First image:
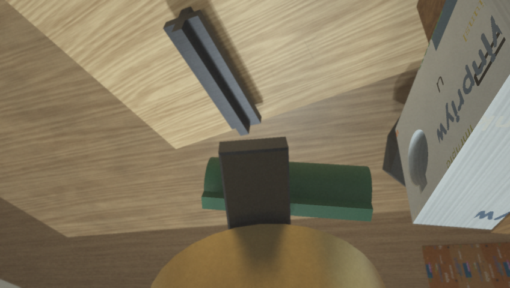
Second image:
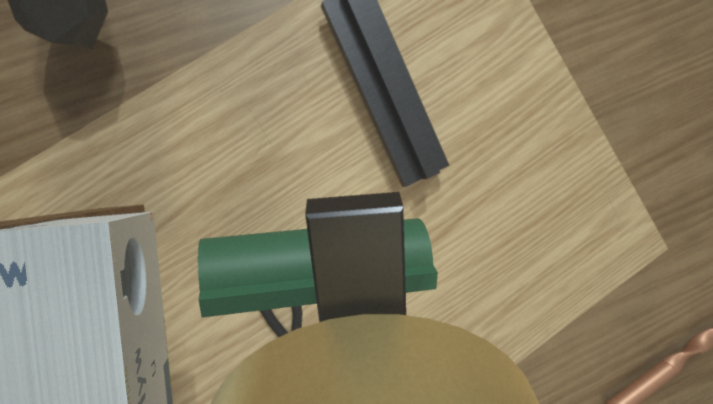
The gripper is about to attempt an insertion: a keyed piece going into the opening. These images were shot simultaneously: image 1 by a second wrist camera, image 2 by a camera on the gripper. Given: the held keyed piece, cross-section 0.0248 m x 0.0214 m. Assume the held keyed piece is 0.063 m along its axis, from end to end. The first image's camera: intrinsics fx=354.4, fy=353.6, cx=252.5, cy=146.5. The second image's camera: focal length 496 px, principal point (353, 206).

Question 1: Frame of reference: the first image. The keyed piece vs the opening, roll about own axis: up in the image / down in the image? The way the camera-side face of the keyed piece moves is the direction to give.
Up

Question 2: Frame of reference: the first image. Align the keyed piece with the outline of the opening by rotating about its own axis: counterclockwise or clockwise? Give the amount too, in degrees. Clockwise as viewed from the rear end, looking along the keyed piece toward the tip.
24 deg clockwise

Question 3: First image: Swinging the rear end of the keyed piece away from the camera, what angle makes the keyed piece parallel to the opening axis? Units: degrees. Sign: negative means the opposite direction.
0

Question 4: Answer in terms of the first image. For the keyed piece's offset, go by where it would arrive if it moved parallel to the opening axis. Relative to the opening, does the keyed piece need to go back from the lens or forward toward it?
Back from the lens, 10.7 mm.

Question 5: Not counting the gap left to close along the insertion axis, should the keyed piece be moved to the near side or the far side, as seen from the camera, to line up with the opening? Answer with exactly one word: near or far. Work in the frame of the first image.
far

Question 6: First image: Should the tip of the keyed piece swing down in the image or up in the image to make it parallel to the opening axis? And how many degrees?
0 deg

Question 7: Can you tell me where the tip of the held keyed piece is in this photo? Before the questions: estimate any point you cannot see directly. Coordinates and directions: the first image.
(365, 193)

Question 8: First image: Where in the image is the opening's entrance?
(417, 157)

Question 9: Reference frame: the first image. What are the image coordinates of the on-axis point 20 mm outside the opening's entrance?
(368, 155)

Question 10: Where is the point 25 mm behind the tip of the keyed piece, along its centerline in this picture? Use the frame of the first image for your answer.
(302, 188)

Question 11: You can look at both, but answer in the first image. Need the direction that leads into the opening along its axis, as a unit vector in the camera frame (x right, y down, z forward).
[0.99, 0.06, -0.11]

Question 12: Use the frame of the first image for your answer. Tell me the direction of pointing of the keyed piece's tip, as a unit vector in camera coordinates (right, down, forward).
[0.99, 0.06, -0.11]

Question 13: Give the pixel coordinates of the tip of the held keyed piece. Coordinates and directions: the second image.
(204, 277)

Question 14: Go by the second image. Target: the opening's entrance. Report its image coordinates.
(136, 275)

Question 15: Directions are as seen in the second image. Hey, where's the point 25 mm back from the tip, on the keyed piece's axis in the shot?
(294, 267)

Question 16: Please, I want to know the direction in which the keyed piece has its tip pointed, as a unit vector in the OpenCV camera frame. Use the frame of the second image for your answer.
[-0.98, 0.09, -0.17]

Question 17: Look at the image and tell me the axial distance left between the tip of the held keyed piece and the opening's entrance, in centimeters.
2.24

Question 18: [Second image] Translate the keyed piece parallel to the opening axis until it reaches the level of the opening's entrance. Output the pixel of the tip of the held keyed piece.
(117, 286)

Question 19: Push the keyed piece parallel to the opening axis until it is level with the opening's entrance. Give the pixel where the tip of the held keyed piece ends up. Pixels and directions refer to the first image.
(425, 197)
